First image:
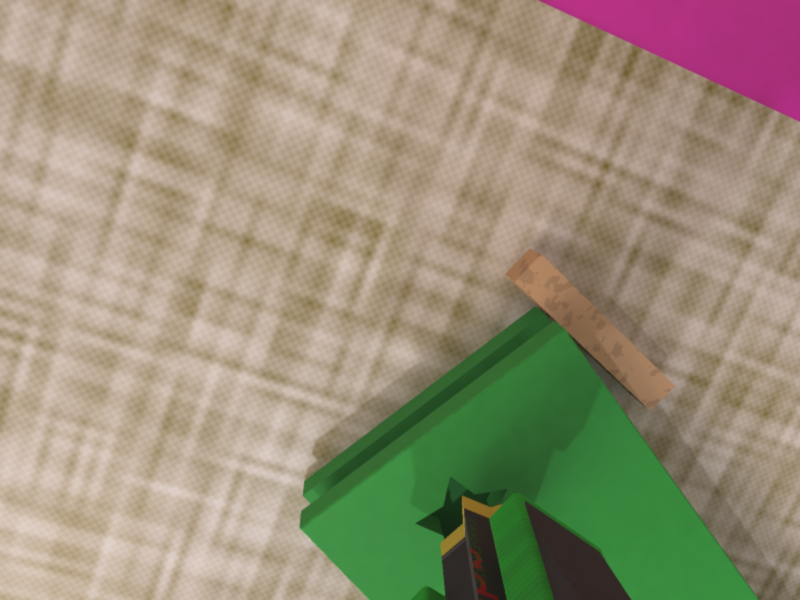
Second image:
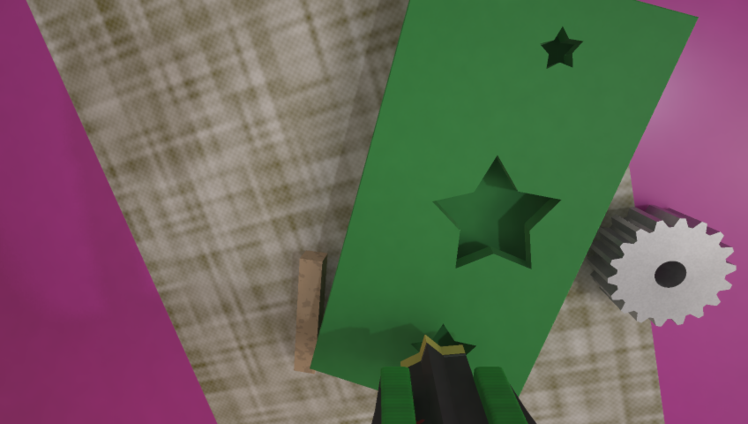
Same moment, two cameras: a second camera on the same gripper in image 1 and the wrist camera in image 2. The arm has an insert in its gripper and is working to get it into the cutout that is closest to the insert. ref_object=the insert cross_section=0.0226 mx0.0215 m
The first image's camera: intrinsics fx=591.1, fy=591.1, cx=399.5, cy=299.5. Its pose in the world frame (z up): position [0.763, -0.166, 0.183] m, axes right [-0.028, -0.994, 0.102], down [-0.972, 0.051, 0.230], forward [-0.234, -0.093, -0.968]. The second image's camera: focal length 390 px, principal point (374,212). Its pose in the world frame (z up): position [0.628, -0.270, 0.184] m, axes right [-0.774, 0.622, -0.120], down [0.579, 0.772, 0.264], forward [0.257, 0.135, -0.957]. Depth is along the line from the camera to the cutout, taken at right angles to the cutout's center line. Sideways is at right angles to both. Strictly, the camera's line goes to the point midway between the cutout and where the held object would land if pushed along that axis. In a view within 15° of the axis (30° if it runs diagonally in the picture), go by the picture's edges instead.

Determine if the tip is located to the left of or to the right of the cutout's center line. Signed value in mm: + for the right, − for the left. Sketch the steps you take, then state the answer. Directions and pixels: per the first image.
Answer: Tip at (488,527), cutout at (466,519)
Gap along the axis ≈ 6.5 mm
Pushed straight in, it lands at (481,511)
Its miss has a component of 17.5 px to the right
Scale that way ≈ 4.06 px/mm
Offset = 17.5 / 4.06 = 4.3 mm
=> +4.3

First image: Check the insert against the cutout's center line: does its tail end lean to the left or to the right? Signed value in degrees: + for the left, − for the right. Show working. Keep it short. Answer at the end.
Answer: Tip at (488,527)
20 mm back along its center line: (502,593)
If it were straight, that would be at (512,587)
The difference has a component of 11.9 px to the left
At about 4.92 px/mm, that's 11.9 / 4.92 = 2.4 mm
Its tail end leans asin(2.4 / 20) = 7° that way, so its tip points to the right
=> +7

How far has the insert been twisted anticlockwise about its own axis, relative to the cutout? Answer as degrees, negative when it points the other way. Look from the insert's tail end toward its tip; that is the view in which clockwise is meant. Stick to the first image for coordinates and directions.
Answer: +15

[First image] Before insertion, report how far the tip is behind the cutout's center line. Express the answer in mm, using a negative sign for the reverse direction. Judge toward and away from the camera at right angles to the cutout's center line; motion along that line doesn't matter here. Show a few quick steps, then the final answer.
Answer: The first image: tip at (488,527), cutout at (466,519)
The second image: tip at (433,359), cutout at (443,353)
Let g be the gap along the axis, d the offset away from the first image's camera, and s the offset to the right in the first image
s ≈ 4.3 mm
In the first image it looks 3.5 mm out along the axis: 0.58 g + 0.81 d - 0.02 s = 3.5
In the second image it looks 1.7 mm out along the axis: 0.58 g - 0.63 d - 0.52 s = 1.7
Solving: g = 6.5 mm, d = -0.2 mm
=> -0.2

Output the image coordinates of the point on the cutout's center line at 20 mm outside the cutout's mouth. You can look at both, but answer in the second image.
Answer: (446,391)

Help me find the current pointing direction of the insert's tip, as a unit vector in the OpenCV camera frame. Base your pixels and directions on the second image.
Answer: [0.00, -0.30, 0.95]

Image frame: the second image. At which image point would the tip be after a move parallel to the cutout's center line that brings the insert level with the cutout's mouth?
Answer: (433,348)

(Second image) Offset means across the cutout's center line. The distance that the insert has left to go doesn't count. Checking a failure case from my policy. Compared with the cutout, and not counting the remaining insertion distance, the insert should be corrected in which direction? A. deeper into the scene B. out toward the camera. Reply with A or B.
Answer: A
